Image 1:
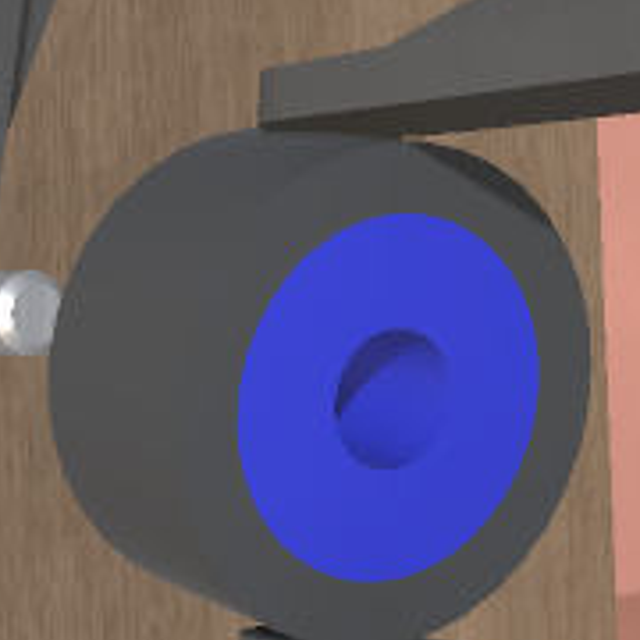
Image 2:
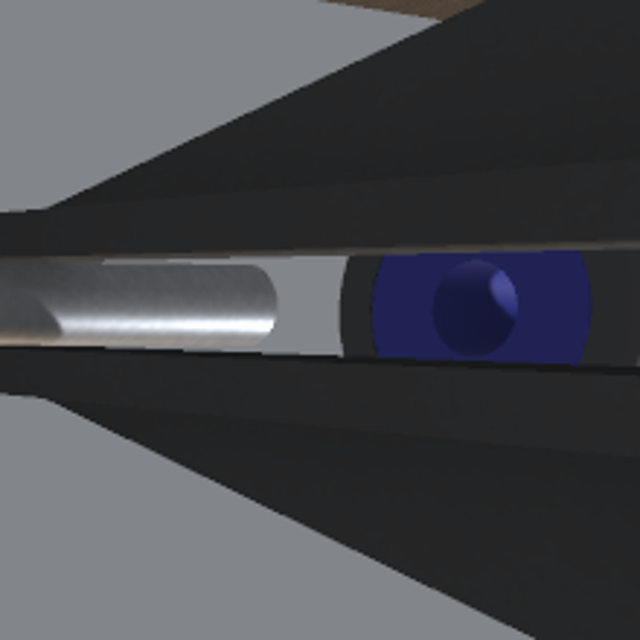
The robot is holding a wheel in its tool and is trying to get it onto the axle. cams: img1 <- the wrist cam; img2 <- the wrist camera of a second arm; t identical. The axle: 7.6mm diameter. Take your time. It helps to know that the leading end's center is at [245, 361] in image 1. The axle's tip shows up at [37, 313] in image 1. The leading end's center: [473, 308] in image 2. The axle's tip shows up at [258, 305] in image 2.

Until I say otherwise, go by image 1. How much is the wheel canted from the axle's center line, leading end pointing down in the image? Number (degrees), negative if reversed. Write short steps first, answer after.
Leading end at [245, 361]
10 mm back along its center line: [326, 382]
If it were straight, that would be at [333, 363]
The difference has a component of 18.8 px down in the image
At about 13.97 px/mm, that's 18.8 / 13.97 = 1.3 mm
Its rear end leans asin(1.3 / 10) = 7° that way, so its leading end points up in the image
Answer: -7
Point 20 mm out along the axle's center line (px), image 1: [174, 312]
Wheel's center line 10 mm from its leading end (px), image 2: [538, 313]
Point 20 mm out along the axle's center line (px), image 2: [427, 306]
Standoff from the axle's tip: 29.5 mm
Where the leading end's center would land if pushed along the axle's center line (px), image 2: [232, 307]
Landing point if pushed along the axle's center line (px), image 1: [34, 356]
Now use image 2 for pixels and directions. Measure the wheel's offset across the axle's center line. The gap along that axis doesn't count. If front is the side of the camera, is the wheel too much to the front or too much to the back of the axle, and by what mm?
Too much to the back, 3.8 mm.
